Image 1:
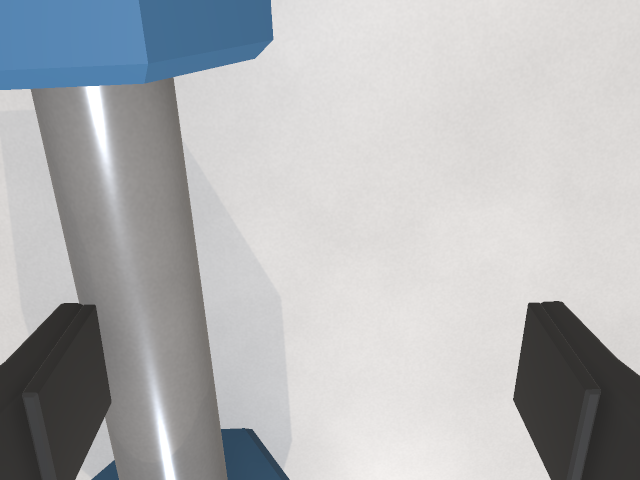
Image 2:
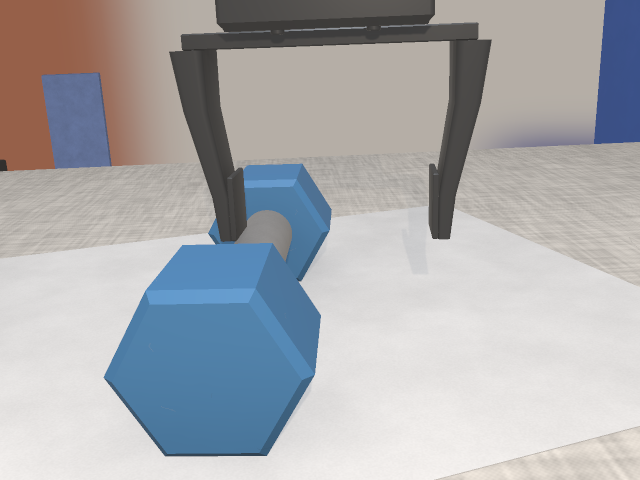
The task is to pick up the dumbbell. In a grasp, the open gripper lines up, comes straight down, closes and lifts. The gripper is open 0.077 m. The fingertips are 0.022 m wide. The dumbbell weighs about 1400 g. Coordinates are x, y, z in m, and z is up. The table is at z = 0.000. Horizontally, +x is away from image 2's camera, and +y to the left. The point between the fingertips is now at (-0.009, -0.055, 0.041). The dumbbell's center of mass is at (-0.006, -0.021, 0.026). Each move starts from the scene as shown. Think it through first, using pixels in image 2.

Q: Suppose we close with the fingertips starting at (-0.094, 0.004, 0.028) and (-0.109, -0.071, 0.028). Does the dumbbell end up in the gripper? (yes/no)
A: Open fingertips: (139, 360) and (403, 375)
Their height above the table: 0.028 m
Way in: a finger hits the dumbbell at (148, 297).
Answer: no

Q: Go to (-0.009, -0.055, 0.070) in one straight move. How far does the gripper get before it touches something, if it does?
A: Path of the gripper's tip: (335, 232) to (332, 161)
Height above the table: 0.041 m to 0.070 m
Nothing is in the way.
Answer: All the way
